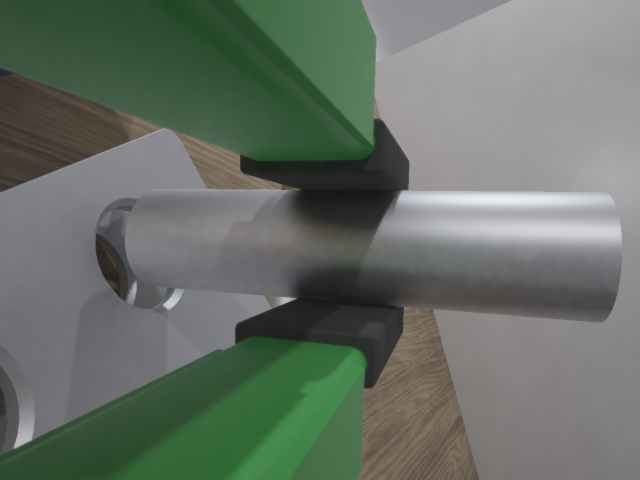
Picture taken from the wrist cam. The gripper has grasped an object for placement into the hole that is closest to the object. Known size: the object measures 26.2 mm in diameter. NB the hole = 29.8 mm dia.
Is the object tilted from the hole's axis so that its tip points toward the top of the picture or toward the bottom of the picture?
Up
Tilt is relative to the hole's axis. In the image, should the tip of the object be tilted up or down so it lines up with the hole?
down
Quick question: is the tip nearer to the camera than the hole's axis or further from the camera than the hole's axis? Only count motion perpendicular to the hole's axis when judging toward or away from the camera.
Nearer
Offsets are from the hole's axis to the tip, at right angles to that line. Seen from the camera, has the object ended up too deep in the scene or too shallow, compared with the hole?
Too shallow
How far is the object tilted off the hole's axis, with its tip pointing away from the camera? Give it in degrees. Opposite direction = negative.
0
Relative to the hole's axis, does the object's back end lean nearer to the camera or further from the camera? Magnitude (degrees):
0 degrees
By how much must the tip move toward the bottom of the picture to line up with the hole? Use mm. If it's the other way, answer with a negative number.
3.0
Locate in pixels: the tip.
(159, 237)
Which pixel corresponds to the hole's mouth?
(145, 254)
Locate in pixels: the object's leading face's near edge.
(125, 249)
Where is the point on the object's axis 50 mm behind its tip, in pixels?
(339, 245)
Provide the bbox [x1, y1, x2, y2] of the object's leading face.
[125, 189, 187, 286]
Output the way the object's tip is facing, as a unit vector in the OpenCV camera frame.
[-0.96, -0.04, 0.29]
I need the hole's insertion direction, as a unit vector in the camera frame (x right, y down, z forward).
[-0.89, 0.29, 0.35]
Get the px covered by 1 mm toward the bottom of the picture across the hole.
3.6
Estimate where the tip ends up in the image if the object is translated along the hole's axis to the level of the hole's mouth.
(138, 245)
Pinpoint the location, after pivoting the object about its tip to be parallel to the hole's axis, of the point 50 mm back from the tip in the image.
(325, 174)
